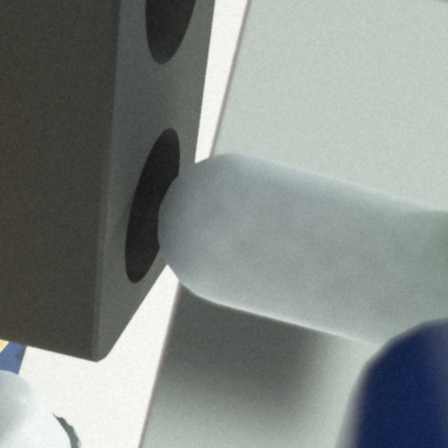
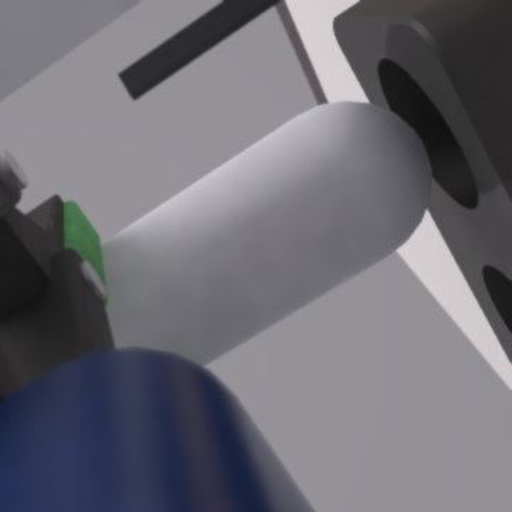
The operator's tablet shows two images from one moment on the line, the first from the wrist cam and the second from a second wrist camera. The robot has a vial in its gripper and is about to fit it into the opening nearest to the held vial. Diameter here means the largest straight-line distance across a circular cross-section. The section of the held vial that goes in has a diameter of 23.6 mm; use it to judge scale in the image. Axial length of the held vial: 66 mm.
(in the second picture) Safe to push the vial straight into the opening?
Yes. It's lined up and straight, so slide it straight in.
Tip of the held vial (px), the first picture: (163, 209)
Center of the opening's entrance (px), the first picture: (154, 206)
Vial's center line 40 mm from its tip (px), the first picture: (415, 278)
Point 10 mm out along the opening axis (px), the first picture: (219, 223)
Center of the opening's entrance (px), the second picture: (426, 134)
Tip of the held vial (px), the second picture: (416, 140)
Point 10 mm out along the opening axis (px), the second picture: (360, 175)
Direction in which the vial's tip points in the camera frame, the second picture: [0.83, -0.52, -0.21]
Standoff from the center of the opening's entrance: 1 mm
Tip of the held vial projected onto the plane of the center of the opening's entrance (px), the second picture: (425, 134)
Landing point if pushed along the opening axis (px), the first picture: (154, 206)
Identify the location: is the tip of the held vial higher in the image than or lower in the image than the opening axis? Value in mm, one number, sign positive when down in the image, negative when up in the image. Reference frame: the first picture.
0
